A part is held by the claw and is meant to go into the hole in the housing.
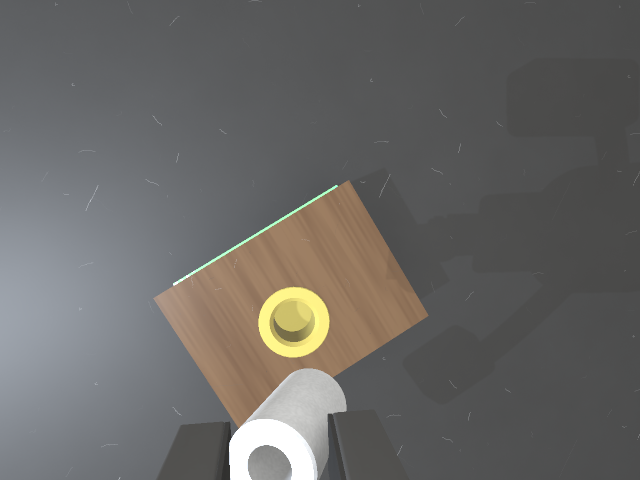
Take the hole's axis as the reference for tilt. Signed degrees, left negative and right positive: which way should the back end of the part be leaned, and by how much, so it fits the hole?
+21°

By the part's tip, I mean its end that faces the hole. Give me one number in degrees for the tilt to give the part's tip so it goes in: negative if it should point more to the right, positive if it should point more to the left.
+21°

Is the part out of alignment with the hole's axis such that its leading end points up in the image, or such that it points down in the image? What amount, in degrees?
1 degree down

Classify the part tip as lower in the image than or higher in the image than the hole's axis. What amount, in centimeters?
0.07 cm higher
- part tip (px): (311, 403)
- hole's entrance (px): (294, 322)
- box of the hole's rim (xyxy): [273, 301, 315, 343]
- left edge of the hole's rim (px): (273, 323)
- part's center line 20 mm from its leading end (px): (286, 442)
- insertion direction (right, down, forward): [-0.11, -0.04, 0.99]
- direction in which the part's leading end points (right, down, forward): [0.25, -0.03, 0.97]

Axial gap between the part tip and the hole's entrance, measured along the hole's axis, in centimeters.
Hard to tell from nearly end-on: probably 8.30 to 10.40 cm. A look from the side would help.
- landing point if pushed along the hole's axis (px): (295, 321)
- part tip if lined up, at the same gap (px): (309, 406)
